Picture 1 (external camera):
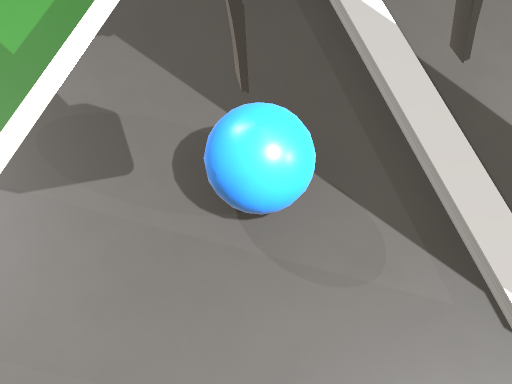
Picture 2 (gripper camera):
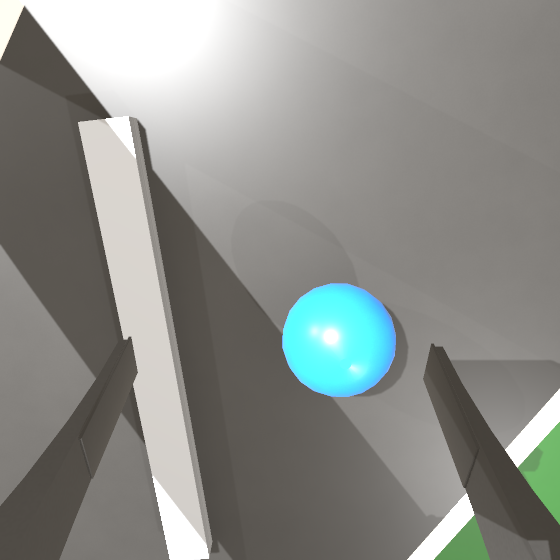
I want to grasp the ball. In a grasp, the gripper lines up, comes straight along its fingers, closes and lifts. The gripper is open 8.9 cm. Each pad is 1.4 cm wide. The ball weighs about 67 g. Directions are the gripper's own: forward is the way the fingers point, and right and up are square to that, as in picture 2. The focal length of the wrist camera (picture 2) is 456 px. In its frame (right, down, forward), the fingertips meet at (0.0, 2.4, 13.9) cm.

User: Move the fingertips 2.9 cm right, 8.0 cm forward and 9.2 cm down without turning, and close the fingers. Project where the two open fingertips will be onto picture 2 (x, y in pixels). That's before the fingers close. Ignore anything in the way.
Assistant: (251, 393) and (411, 396)

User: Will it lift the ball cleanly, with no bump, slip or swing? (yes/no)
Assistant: no

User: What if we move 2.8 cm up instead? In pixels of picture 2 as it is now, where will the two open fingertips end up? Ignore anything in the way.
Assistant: (120, 274) and (445, 281)

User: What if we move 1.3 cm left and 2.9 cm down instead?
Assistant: (108, 421) and (372, 428)
